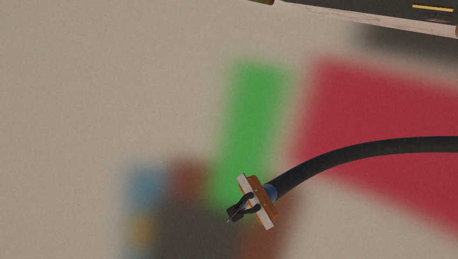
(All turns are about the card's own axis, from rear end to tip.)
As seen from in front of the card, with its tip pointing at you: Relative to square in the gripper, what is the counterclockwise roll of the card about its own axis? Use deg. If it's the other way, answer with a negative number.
16
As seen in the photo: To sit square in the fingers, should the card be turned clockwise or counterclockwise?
clockwise
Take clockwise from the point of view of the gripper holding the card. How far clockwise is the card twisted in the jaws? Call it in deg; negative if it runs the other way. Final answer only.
16
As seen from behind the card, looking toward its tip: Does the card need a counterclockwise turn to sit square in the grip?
yes
